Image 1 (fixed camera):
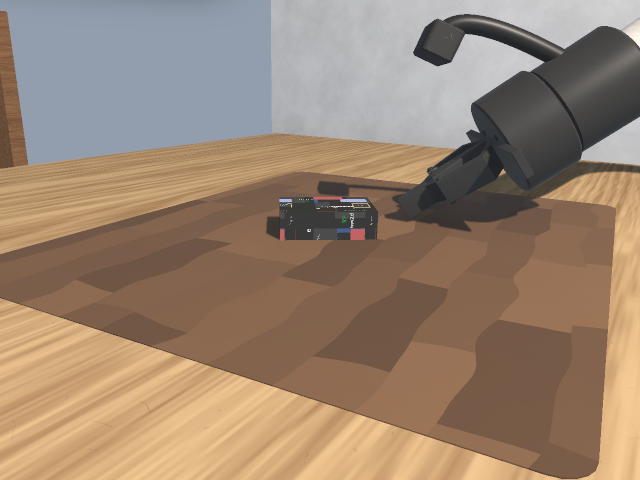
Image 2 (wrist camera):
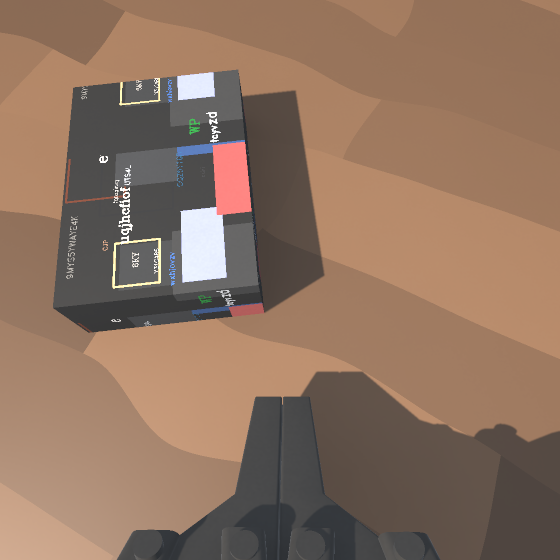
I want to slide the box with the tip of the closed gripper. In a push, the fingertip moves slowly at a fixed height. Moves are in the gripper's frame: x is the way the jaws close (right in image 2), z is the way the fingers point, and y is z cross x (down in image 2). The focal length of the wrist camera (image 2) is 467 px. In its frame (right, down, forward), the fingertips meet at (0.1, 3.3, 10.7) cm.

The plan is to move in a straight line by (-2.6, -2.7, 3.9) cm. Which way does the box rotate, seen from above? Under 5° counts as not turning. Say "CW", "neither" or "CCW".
neither

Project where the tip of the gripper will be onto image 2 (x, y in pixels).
(189, 239)

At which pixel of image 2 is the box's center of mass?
(165, 196)
